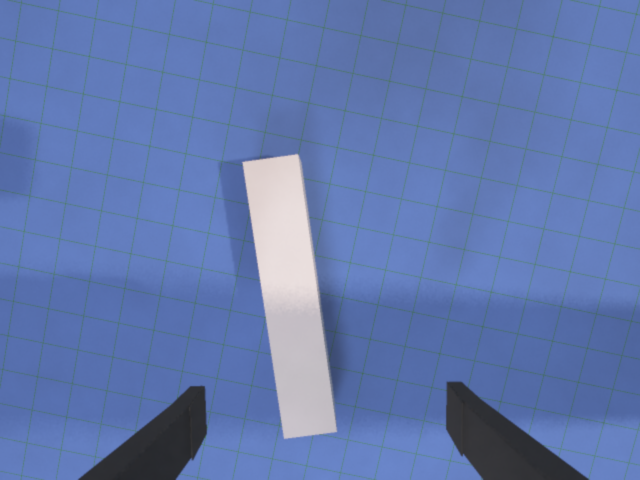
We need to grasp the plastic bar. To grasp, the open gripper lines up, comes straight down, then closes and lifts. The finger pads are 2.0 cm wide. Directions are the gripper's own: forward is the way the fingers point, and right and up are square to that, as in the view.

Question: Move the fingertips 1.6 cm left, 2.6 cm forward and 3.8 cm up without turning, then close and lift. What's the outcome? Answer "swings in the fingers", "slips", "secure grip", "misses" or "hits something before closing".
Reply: misses

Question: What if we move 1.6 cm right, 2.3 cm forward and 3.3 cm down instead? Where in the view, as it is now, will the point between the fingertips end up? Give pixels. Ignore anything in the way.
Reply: (361, 449)
